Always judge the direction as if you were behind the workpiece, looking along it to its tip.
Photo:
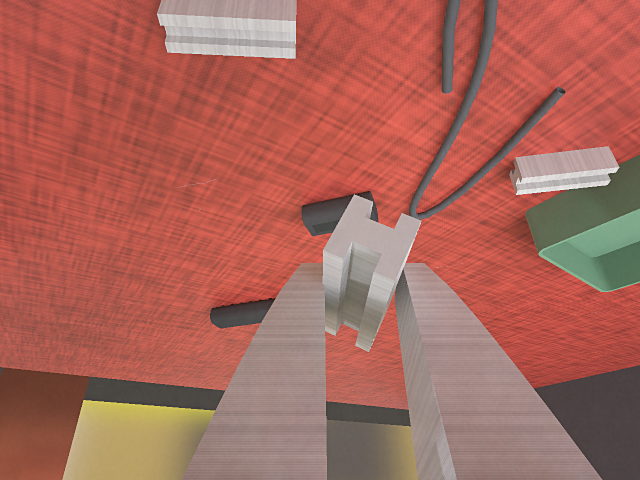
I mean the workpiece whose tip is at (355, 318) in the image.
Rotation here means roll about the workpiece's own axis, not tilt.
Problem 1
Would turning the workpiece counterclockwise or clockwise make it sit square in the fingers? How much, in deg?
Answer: counterclockwise, 26.3°
